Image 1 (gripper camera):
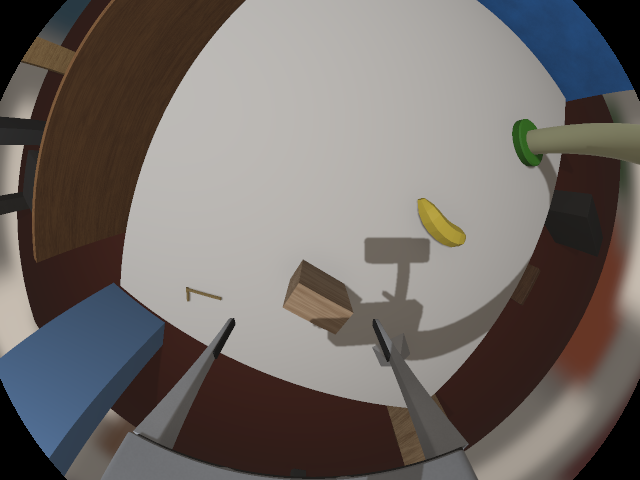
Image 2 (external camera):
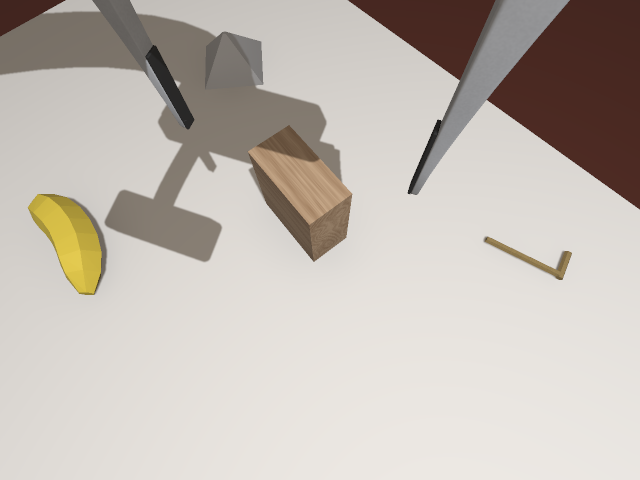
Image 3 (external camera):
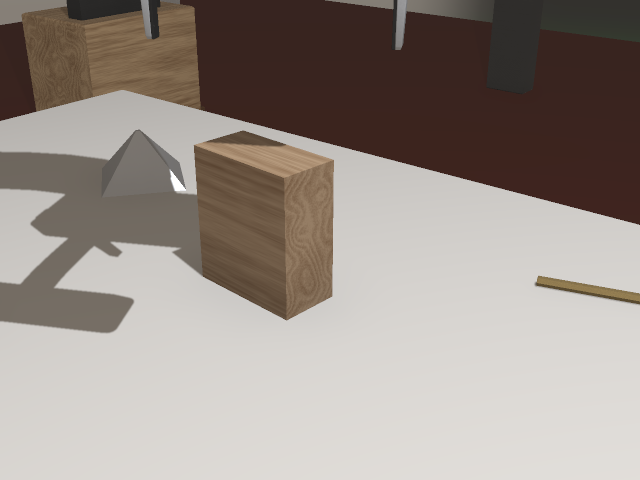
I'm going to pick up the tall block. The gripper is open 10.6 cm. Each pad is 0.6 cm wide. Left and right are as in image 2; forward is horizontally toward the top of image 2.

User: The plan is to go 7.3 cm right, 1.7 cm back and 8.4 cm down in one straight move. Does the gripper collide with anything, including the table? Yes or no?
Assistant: Yes
